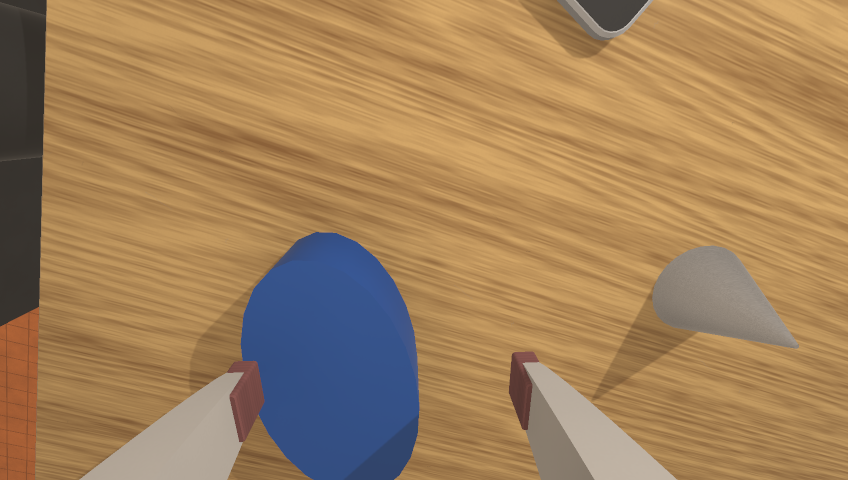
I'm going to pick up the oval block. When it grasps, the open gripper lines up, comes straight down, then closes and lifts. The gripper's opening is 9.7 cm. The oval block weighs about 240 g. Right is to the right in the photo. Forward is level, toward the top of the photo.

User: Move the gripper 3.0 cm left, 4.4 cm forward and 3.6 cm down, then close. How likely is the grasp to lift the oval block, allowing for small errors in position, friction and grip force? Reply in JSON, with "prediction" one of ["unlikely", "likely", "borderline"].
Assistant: {"prediction": "unlikely"}

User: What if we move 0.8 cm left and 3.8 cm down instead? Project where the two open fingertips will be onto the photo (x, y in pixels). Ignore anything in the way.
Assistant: (274, 328) and (472, 322)

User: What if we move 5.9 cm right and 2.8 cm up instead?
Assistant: (416, 435) and (709, 423)

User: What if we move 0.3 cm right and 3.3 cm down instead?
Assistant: (295, 333) and (498, 327)

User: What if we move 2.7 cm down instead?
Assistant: (284, 340) and (494, 334)

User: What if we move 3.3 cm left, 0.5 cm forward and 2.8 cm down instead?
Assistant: (209, 332) and (424, 325)

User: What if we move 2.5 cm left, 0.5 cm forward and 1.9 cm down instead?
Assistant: (216, 344) and (442, 337)
